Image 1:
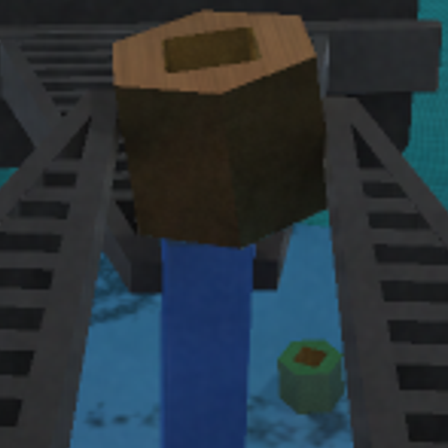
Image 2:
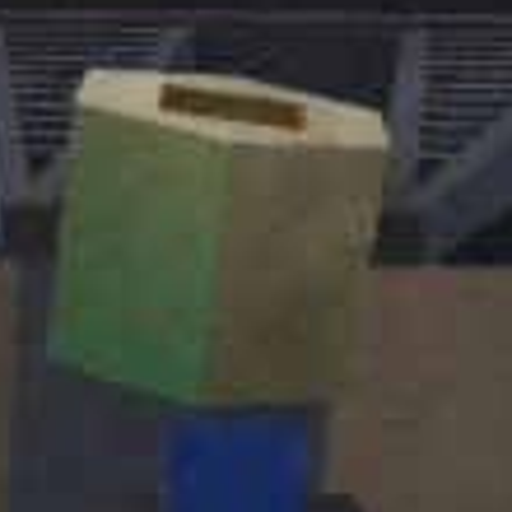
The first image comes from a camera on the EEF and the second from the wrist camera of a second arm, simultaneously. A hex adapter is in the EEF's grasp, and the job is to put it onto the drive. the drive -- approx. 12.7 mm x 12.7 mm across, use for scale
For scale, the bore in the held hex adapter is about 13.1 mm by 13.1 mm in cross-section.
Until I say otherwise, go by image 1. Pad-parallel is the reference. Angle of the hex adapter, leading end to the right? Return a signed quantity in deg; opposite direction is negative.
8

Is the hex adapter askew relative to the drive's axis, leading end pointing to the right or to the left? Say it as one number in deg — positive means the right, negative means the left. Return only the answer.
8

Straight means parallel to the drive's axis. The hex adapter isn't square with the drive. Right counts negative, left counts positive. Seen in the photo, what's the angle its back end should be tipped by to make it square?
-8°
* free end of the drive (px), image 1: [206, 221]
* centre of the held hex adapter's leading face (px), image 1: [230, 196]
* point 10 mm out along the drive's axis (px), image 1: [208, 161]
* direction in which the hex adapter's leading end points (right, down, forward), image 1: [0.14, 0.90, 0.41]
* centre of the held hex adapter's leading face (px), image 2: [197, 355]
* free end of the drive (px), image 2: [232, 410]
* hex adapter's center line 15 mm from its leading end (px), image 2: [220, 197]
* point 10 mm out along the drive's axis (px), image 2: [232, 305]
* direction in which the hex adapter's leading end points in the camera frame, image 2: [-0.14, 0.92, 0.36]
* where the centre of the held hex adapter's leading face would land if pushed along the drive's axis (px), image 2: [198, 406]
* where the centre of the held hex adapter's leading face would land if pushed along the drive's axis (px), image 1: [229, 226]

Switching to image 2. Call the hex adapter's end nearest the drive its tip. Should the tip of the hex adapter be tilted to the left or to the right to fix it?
The tip should be tilted to the right.

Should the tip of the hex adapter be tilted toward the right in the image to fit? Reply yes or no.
yes

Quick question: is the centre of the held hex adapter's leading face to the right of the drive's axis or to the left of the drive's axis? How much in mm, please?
3.2 mm left

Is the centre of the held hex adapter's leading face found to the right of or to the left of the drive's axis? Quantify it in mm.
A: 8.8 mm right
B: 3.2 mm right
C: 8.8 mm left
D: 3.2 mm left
D
